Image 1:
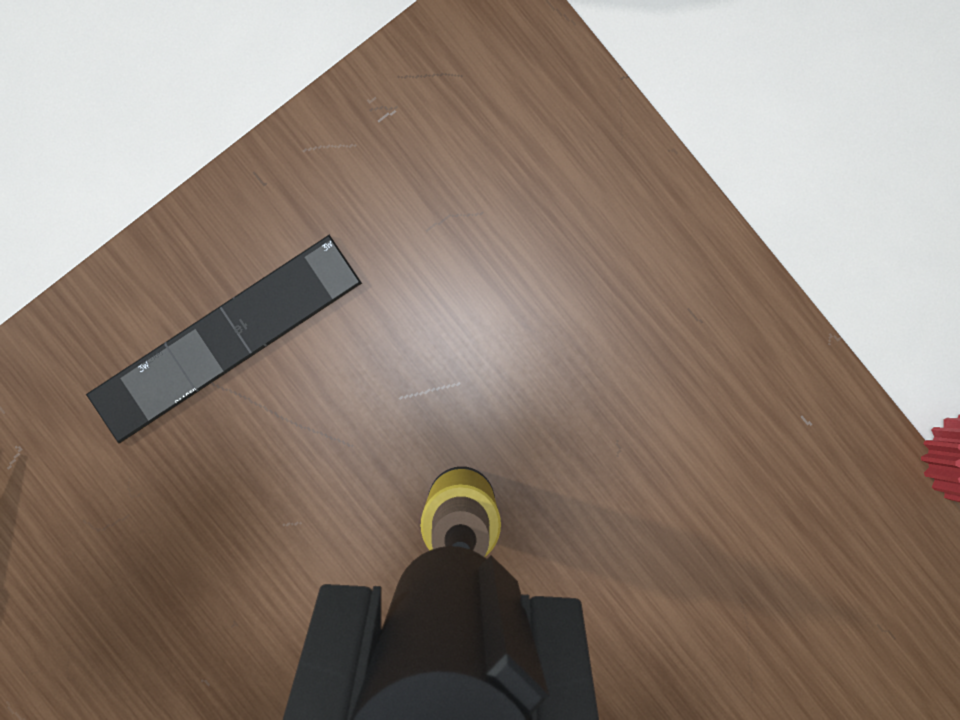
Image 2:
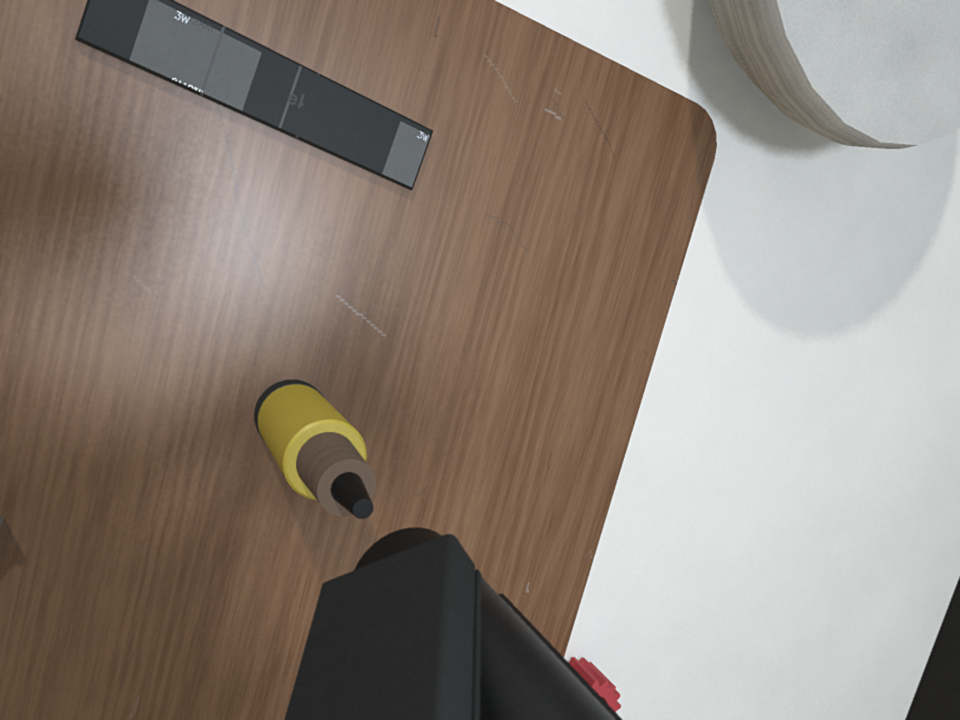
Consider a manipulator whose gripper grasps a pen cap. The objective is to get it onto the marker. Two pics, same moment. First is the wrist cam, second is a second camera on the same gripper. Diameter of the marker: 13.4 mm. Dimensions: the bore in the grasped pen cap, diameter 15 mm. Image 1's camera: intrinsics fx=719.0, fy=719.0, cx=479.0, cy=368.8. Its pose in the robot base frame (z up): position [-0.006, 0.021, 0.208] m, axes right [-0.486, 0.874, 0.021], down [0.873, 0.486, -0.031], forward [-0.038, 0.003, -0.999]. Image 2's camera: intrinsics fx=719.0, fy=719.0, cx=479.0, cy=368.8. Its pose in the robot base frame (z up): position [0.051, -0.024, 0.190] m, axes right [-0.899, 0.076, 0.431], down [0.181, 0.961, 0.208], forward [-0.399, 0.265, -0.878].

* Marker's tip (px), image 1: x=460, y=552
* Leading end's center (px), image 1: x=450, y=602
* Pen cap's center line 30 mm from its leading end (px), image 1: x=445, y=681
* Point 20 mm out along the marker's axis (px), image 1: x=459, y=579
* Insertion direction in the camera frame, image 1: [-0.02, 0.03, 1.00]
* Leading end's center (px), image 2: x=405, y=580
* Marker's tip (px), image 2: x=363, y=509
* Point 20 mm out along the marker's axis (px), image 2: x=398, y=555
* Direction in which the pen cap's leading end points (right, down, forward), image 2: [-0.43, -0.21, 0.88]
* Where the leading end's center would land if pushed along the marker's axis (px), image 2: x=353, y=509
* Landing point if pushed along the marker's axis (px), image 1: x=453, y=559
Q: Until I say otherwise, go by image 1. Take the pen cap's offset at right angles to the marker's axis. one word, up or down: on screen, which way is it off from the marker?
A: down
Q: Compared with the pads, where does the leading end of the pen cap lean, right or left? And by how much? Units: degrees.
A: 0°
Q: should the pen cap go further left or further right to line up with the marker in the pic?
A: further right
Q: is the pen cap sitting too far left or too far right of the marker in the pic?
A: too far left
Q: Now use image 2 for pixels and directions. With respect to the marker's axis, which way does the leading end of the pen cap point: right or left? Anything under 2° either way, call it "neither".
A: neither
